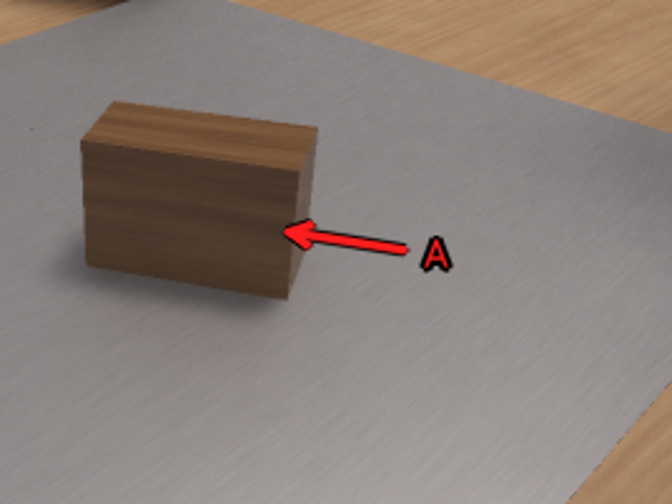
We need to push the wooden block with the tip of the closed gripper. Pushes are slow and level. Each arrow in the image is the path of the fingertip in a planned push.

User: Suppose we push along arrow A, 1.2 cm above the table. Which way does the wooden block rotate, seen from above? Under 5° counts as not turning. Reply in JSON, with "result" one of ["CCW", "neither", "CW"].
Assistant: {"result": "neither"}
